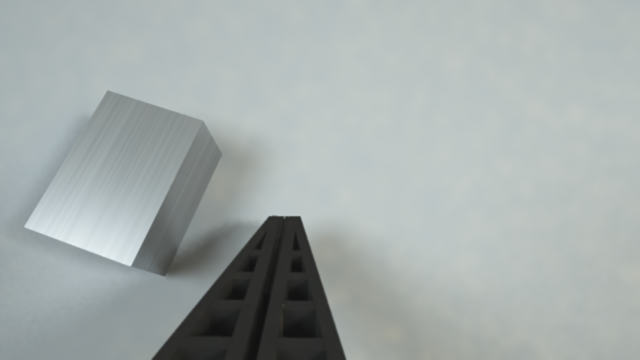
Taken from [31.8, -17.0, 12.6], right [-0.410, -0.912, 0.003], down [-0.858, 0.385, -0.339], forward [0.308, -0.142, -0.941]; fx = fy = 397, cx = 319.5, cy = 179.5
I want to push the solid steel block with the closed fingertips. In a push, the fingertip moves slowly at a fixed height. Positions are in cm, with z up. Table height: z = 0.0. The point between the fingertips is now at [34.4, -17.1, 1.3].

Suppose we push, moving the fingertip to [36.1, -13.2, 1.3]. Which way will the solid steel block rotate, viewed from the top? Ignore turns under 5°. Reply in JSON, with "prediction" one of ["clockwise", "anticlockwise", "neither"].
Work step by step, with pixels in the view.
The push goes from [285, 236] to [137, 238].
In the view, it goes mostly left.
The center of mass is at [137, 185].
The push's line passes below the center of mass.
Pushing left, below the center of mass, turns it clockwise.
Answer: {"prediction": "clockwise"}

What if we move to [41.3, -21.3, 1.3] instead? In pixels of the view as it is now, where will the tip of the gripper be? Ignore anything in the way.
[321, 14]
